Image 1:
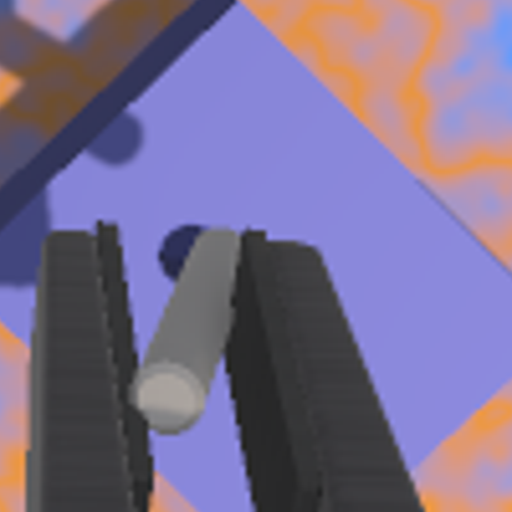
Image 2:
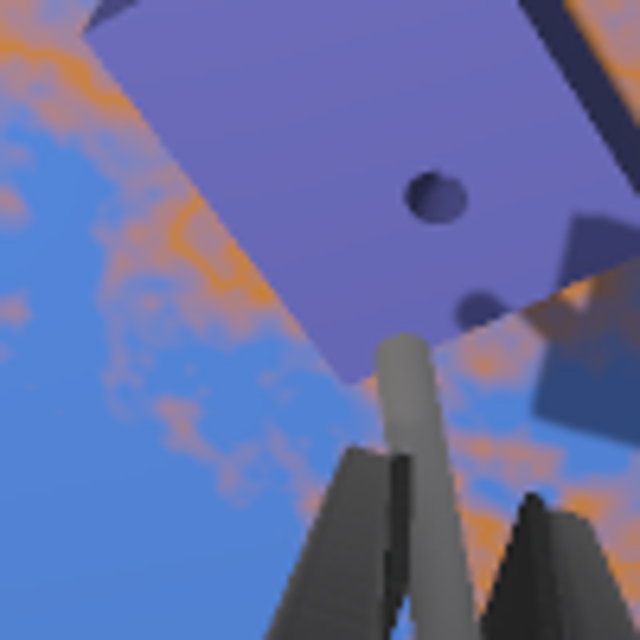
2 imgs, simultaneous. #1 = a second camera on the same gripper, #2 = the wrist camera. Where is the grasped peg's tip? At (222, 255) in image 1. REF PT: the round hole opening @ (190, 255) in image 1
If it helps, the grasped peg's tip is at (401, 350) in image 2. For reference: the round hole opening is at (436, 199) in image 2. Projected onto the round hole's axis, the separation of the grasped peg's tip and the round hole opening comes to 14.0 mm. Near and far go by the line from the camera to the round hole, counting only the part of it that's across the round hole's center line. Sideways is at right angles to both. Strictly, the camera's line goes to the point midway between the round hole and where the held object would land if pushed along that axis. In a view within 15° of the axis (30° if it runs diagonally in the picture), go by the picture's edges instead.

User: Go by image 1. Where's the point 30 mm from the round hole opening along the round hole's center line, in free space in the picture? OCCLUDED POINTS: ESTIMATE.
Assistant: (264, 392)

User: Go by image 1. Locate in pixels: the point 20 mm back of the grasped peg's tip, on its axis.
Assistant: (193, 330)

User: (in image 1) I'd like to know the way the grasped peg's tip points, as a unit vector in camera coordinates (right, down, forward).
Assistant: [0.25, -0.13, 0.96]

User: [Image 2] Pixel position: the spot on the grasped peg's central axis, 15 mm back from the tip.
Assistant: (425, 501)

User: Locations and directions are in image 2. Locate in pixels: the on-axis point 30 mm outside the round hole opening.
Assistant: (382, 444)

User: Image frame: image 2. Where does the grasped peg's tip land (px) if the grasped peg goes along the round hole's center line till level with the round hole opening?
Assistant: (425, 245)

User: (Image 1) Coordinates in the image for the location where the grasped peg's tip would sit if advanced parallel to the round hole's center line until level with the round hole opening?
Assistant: (190, 201)

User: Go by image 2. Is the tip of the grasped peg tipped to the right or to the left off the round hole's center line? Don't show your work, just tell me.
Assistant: left

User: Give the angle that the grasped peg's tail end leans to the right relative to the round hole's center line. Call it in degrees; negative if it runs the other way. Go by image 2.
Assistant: 14

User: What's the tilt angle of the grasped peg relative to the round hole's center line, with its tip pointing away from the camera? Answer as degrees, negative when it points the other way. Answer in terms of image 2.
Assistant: -3

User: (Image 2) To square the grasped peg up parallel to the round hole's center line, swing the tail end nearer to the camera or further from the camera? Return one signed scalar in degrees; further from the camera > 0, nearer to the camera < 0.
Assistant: -3

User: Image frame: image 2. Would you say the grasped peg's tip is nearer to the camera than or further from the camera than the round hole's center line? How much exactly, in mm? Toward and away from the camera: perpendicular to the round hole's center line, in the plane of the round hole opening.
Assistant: 4.1 mm further

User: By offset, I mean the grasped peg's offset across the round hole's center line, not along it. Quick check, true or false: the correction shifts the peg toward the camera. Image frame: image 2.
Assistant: True
